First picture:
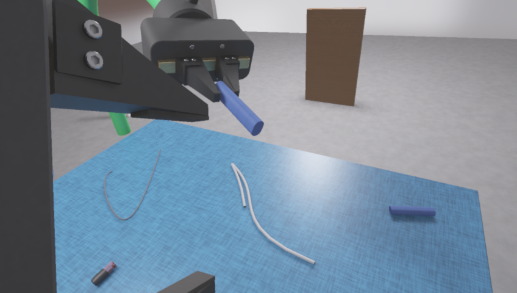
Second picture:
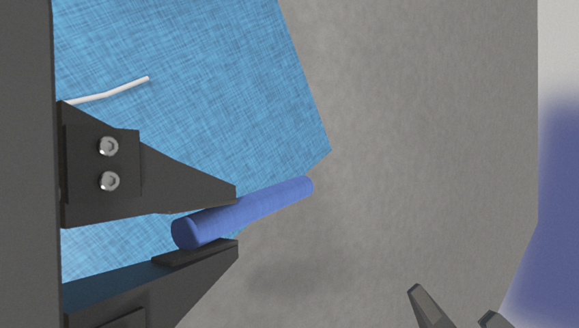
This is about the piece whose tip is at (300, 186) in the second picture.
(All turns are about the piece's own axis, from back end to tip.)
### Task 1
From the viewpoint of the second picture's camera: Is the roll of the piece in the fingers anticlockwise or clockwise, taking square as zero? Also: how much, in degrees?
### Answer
Anticlockwise, 12.6 degrees
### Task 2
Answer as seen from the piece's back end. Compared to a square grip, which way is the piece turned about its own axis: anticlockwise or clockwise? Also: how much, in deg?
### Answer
Anticlockwise, 12.6 degrees
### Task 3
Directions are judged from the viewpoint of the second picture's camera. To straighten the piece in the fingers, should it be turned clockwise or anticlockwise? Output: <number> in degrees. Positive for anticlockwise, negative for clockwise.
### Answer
-12.6
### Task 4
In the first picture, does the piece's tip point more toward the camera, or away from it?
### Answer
Toward
